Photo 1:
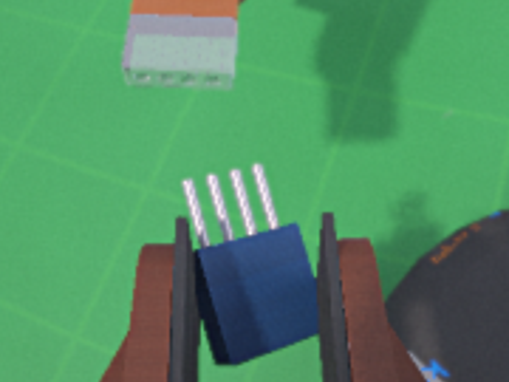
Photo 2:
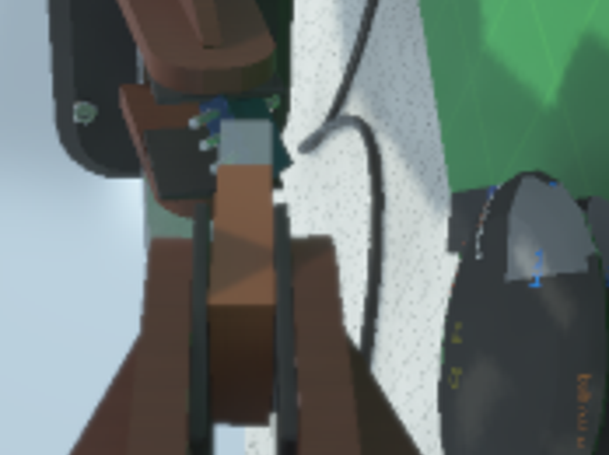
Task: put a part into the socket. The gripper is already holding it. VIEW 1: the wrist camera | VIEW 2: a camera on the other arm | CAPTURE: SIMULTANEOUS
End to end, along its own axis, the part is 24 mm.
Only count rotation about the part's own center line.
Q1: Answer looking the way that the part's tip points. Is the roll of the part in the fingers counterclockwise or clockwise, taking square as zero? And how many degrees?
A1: clockwise, 32°

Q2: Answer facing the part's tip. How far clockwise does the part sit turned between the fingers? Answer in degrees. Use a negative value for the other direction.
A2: -32

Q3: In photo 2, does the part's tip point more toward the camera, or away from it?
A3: toward
